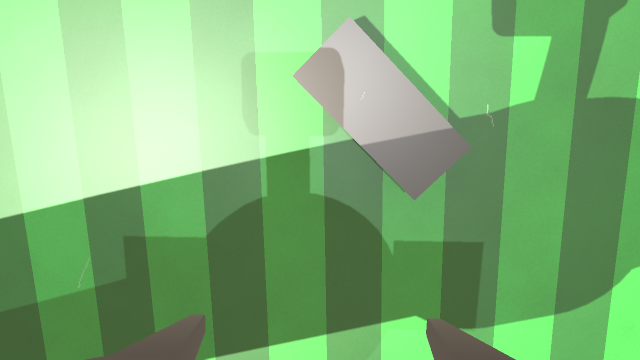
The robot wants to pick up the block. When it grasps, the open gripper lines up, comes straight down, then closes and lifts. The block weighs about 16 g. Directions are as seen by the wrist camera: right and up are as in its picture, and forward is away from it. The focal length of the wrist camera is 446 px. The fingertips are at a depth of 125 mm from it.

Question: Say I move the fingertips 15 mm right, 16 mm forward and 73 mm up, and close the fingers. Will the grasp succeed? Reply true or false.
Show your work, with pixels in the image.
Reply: Open fingertips: (266, 75) and (461, 79)
Their height above the table: 7 mm
Way in: clear.
The fingers overlap it by 7 mm from their tips.
Width at the pads: 37 mm
Once gripped, the pads press on it about 10° from head-on.
Weight: about 16 g
Center of mass: (380, 111), 14 mm horizontally from the middle of where it's gripped
The pads can hold that.
Answer: true

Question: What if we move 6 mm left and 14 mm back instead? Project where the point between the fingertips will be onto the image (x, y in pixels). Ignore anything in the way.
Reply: (292, 341)
